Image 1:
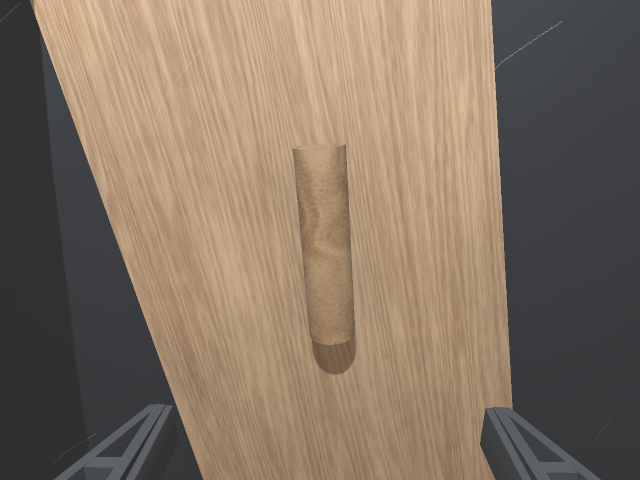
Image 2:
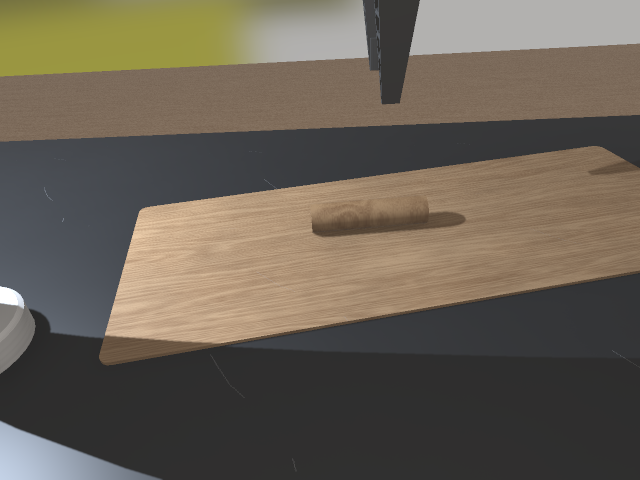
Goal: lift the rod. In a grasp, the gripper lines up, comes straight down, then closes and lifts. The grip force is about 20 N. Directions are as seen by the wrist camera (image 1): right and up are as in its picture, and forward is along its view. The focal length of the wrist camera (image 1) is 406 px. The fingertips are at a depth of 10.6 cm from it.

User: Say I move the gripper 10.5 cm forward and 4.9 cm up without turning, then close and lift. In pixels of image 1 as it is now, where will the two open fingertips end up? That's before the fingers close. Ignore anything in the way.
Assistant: [246, 238] and [400, 238]

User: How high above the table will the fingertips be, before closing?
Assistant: 0.9 cm

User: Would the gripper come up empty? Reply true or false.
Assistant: false
